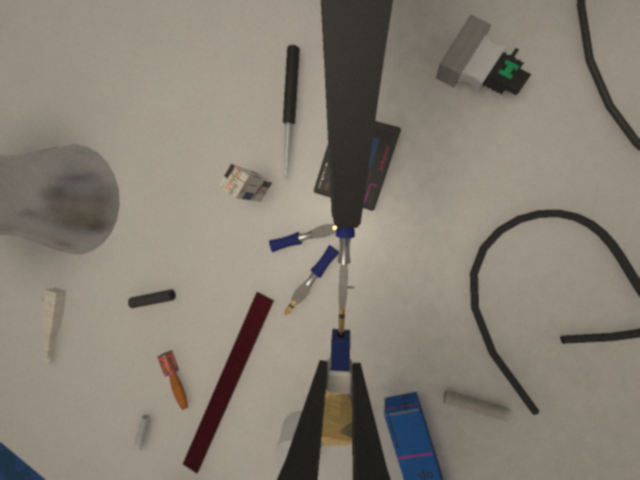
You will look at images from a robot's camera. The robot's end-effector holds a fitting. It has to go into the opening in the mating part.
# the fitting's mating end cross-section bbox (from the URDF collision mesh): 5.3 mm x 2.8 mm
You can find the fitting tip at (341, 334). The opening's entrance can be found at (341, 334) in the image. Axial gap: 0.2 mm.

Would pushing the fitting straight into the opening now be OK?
Yes. It's lined up and straight, so slide it straight in.
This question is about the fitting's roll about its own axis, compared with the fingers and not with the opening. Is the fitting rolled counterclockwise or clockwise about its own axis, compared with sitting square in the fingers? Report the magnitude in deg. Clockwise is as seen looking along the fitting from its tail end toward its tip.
Unclear from this view: probably between 28° clockwise and 11° counterclockwise. I'd look again from closer, or from another side.
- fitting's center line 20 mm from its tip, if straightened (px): (342, 293)
